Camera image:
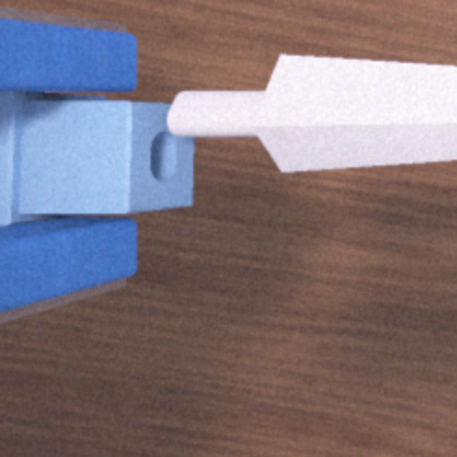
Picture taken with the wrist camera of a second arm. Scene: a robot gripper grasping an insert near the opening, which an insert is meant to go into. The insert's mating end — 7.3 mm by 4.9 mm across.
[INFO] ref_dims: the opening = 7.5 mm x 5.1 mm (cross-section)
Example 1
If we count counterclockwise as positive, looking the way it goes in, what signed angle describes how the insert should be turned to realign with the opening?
37°
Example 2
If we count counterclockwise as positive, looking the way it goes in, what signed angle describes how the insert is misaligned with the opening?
-37°
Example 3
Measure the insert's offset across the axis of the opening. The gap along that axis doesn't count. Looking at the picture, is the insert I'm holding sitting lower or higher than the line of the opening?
higher
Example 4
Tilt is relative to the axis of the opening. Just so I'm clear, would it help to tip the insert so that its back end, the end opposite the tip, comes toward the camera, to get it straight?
Yes
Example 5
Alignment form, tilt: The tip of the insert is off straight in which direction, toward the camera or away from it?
The tip is off straight by 7° toward the camera.
